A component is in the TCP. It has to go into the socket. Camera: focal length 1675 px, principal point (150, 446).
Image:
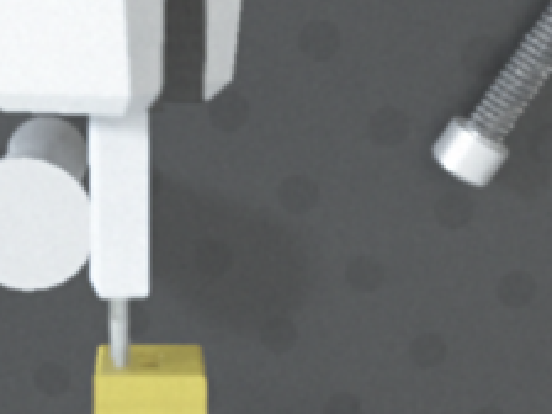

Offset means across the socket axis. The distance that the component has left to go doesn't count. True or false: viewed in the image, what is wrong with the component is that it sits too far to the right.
False
